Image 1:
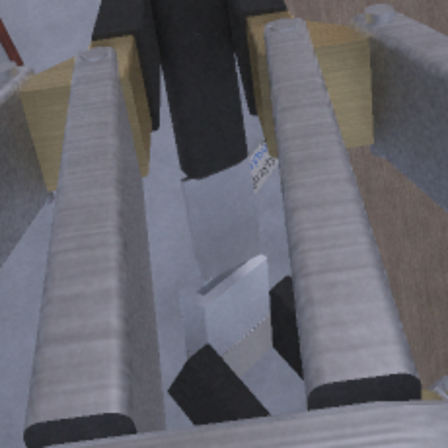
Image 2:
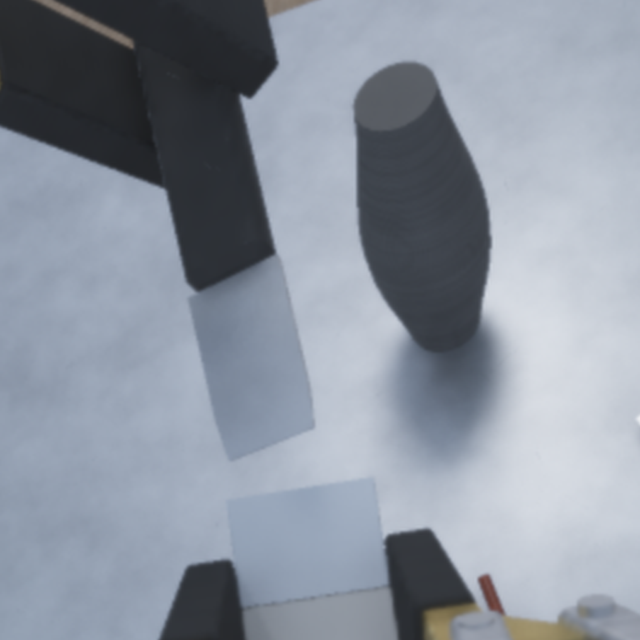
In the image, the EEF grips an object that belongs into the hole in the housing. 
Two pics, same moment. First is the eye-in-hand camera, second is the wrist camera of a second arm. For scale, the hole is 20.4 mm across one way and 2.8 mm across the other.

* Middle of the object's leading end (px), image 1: (231, 267)
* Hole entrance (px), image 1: (224, 274)
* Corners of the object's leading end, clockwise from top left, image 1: (202, 279), (258, 253), (259, 254), (203, 281)
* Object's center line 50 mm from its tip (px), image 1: (206, 108)
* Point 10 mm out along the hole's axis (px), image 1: (221, 246)
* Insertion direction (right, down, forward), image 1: [0.09, 0.92, 0.38]
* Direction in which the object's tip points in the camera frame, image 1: [0.15, 0.89, 0.43]
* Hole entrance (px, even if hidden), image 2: (301, 497)
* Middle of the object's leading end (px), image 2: (271, 444)
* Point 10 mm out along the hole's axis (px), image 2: (294, 447)
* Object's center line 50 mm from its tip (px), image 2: (214, 193)
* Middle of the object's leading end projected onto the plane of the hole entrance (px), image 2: (277, 488)
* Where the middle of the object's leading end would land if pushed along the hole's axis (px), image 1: (233, 291)
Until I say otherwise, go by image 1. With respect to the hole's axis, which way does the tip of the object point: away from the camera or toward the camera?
Away
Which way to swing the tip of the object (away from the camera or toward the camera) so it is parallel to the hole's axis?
Toward
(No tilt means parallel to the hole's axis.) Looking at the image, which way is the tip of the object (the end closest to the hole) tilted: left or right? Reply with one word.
right
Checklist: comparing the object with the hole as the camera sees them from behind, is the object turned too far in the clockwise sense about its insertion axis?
Yes
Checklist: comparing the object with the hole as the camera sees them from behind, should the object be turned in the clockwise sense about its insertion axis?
No
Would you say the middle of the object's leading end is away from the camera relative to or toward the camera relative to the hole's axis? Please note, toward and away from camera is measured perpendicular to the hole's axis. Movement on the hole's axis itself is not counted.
Toward
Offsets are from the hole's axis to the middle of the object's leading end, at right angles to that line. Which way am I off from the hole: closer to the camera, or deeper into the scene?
Closer to the camera.
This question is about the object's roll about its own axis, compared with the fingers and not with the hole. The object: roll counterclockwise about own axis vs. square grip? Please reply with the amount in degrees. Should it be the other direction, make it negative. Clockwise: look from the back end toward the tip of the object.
25
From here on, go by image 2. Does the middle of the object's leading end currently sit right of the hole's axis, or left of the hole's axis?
Left
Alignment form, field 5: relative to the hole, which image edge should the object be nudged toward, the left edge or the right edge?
Right edge
